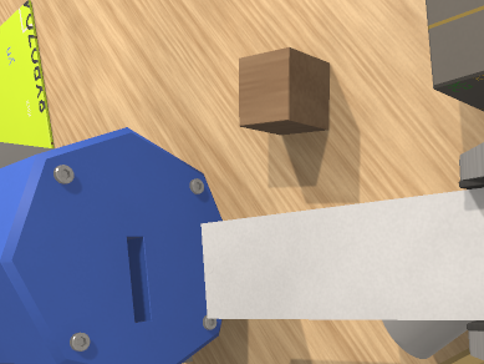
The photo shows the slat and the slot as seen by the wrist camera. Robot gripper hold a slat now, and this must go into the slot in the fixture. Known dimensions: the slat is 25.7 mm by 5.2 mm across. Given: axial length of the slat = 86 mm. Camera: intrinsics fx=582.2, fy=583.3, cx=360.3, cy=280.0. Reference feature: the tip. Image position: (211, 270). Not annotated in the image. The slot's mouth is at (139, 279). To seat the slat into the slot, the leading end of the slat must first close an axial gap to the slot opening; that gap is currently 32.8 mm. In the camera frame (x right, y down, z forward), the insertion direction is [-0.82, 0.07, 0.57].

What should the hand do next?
Tilt the slat's back end 2 degrees up in the image, pivoting on its tip. Then push it straight in.
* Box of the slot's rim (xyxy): [127, 236, 151, 322]
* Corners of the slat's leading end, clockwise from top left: (200, 223), (215, 224), (221, 316), (207, 318)
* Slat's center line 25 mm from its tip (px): (279, 266)
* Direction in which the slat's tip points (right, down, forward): [-0.83, 0.03, 0.56]
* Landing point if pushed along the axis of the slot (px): (139, 279)
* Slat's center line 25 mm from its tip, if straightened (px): (278, 262)
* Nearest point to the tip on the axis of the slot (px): (211, 270)
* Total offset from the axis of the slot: 0.0 mm
